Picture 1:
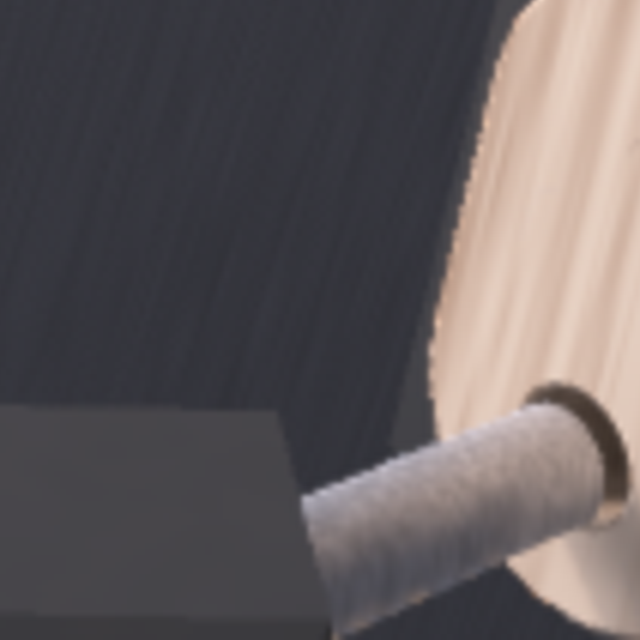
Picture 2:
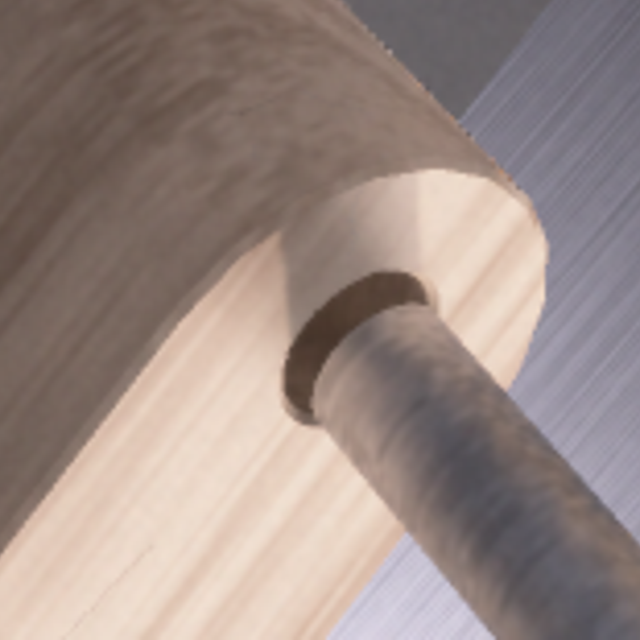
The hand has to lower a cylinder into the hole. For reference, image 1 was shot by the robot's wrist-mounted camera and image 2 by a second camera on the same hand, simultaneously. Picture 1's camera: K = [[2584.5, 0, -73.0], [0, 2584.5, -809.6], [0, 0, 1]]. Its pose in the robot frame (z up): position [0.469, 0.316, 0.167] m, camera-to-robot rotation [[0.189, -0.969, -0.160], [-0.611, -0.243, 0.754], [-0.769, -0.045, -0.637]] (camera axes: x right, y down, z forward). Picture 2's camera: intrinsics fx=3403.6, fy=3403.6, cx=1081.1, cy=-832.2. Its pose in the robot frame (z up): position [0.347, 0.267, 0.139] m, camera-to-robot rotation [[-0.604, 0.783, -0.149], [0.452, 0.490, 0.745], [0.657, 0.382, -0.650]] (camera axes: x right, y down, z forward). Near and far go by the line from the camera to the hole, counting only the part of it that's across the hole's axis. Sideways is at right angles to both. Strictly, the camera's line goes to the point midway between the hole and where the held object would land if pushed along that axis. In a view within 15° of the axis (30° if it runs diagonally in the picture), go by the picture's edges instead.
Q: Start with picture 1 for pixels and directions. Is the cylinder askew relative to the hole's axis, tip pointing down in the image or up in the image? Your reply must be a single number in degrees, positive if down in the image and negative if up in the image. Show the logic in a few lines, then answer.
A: Tip at (556, 464)
10 mm back along its center line: (441, 514)
If it were straight, that would be at (441, 514)
The difference has a component of 0.4 px up in the image
At about 21.36 px/mm, that's 0.4 / 21.36 = 0.0 mm
Its rear end leans asin(0.0 / 10) = 0° that way
Answer: 0
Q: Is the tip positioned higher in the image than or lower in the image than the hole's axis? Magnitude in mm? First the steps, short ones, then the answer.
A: Tip at (556, 464), hole at (573, 456)
Gap along the axis ≈ 1.5 mm
Pushed straight in, it lands at (573, 457)
Its miss has a component of 0.6 px down in the image
Scale that way ≈ 20.28 px/mm
Offset = 0.6 / 20.28 = 0.0 mm
Answer: 0.0 mm
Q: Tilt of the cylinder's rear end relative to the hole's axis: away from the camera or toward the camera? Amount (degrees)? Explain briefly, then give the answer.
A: Tip at (556, 464)
10 mm back along its center line: (441, 514)
If it were straight, that would be at (441, 514)
The difference has a component of 0.3 px toward the camera
At about 13.35 px/mm, that's 0.3 / 13.35 = 0.0 mm
Its rear end leans asin(0.0 / 10) = 0° that way
Answer: 0°
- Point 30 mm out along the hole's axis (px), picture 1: (198, 620)
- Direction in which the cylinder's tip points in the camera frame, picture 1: [0.77, 0.05, 0.64]
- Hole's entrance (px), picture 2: (360, 347)
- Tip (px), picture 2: (379, 369)
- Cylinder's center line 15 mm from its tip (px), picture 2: (575, 600)
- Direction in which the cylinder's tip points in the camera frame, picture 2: [-0.66, -0.38, 0.65]
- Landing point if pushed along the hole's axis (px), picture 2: (360, 347)
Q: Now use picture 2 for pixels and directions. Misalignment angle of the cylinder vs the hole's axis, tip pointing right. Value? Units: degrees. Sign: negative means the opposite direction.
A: 0
